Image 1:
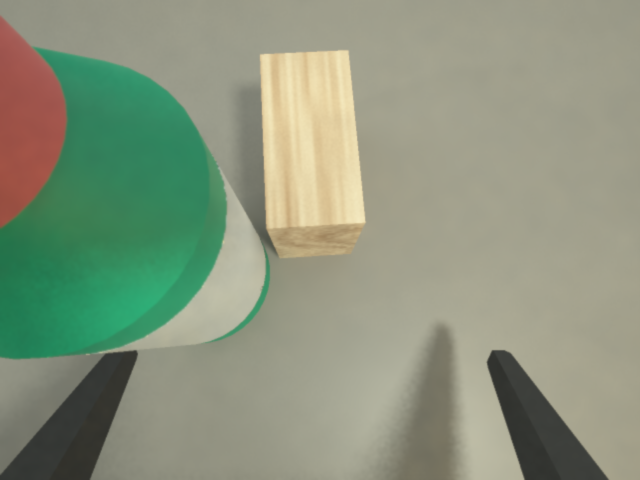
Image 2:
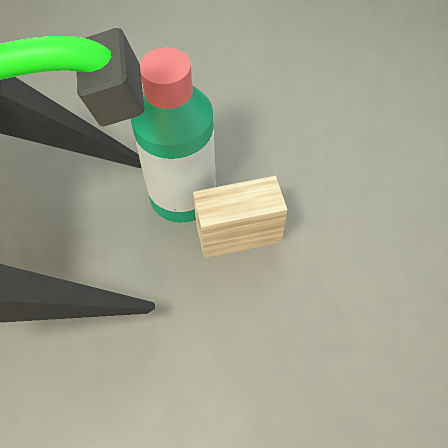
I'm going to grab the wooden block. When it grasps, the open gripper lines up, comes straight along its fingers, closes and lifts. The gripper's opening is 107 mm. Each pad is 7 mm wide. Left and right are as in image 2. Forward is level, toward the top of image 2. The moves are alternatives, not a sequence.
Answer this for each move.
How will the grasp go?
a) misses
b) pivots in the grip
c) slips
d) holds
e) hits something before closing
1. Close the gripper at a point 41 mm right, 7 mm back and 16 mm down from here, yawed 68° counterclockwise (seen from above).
c
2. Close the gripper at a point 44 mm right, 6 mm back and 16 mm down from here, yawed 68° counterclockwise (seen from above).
c
